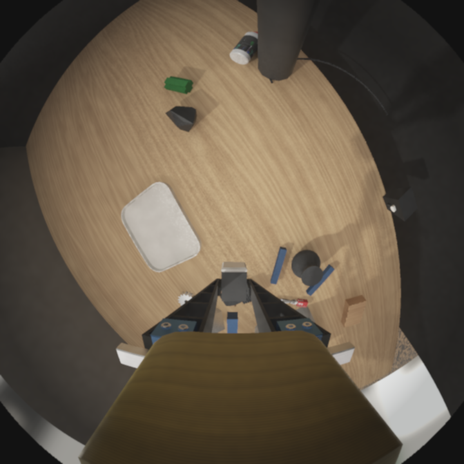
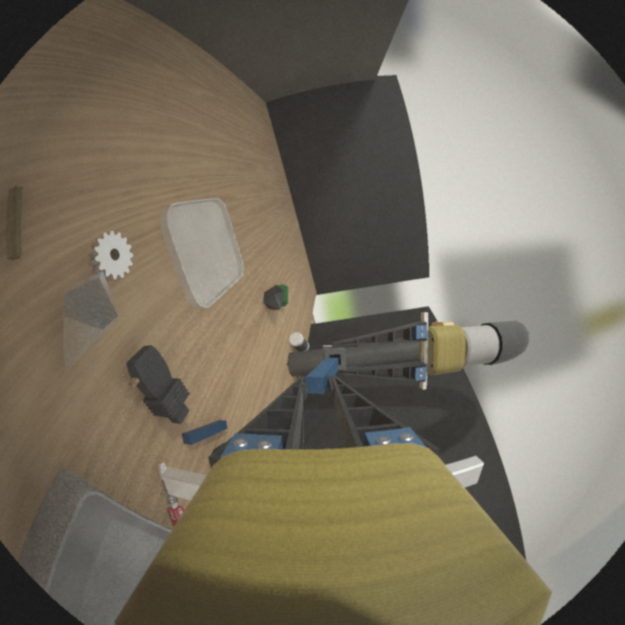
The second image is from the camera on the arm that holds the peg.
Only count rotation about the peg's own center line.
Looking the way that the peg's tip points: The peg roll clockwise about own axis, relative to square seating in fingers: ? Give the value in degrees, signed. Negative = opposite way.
0
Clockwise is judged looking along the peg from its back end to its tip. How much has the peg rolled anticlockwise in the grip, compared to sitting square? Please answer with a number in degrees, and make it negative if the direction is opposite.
0
